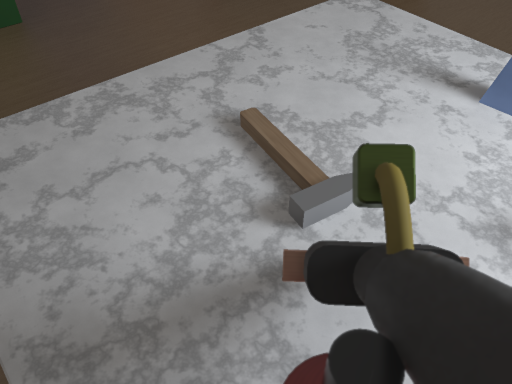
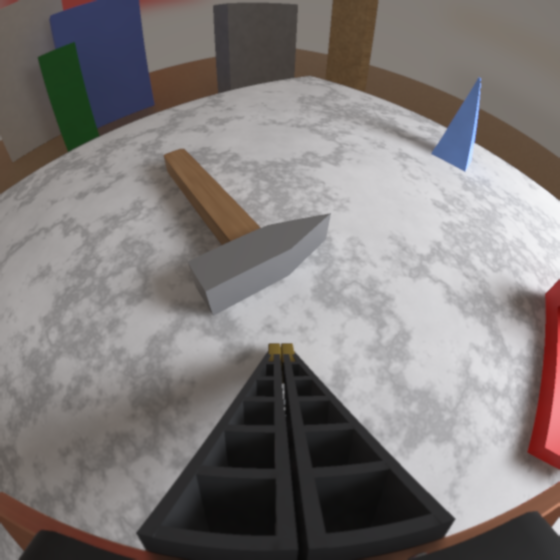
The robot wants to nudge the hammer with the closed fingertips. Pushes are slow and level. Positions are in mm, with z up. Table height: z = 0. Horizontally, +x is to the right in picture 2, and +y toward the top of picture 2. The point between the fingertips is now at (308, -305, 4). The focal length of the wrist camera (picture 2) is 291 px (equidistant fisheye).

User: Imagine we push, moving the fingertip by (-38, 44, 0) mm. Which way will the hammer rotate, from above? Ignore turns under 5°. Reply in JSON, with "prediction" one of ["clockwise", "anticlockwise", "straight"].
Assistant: {"prediction": "clockwise"}
